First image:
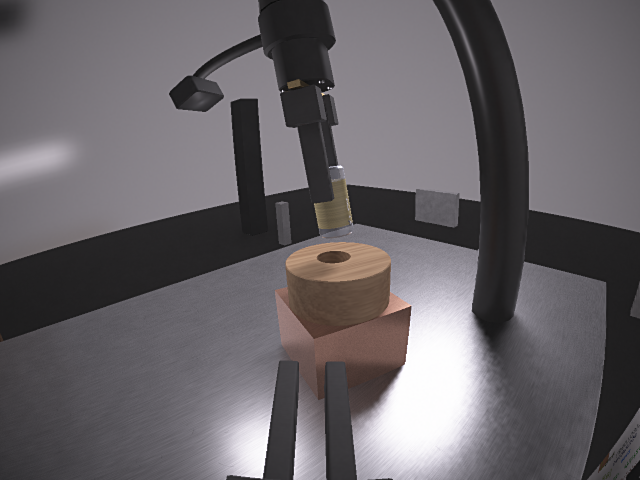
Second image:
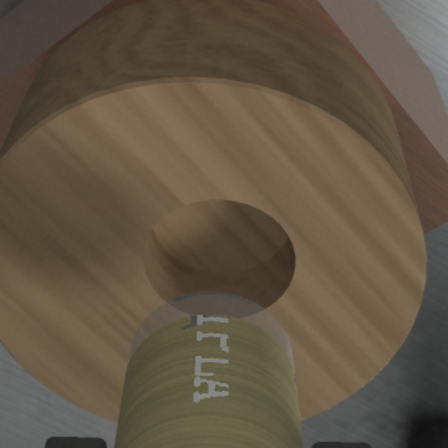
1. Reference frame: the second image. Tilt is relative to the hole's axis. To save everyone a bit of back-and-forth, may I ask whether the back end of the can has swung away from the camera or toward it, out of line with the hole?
Toward
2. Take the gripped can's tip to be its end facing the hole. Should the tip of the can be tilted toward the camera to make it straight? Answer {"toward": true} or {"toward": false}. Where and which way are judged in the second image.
{"toward": true}
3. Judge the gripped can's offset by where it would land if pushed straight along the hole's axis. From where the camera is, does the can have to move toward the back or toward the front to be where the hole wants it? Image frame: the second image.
front
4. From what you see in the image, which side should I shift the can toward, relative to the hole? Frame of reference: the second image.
The right
